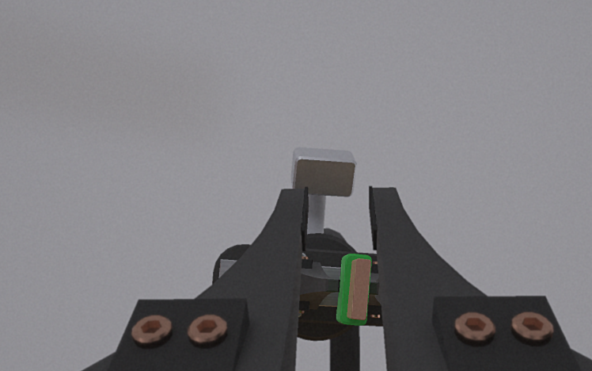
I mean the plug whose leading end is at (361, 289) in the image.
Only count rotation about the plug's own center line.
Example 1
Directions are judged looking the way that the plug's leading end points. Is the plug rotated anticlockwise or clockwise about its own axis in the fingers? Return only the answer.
Anticlockwise
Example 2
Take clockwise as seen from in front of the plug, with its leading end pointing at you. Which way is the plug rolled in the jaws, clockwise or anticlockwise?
Clockwise
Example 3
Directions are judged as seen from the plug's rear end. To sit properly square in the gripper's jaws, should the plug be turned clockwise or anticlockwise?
Clockwise
